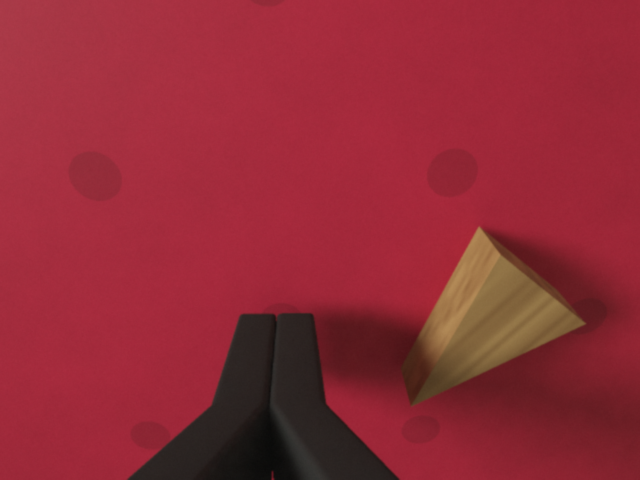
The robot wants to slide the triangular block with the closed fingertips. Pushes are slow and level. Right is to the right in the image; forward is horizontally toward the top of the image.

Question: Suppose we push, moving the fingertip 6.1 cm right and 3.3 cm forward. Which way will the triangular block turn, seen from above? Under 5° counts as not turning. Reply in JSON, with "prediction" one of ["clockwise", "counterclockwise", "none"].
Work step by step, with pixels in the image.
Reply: The push goes from [278, 350] to [535, 234].
In the image, it goes mostly right.
The center of mass is at [486, 314]. Projected to the push's height, it's at [488, 319].
The push's line passes above the center of mass.
Pushing right, above the center of mass, turns it clockwise.
Answer: {"prediction": "clockwise"}

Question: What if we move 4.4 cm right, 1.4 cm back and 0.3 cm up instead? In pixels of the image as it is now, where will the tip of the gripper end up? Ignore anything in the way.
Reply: [442, 398]

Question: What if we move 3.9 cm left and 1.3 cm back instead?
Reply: [134, 390]
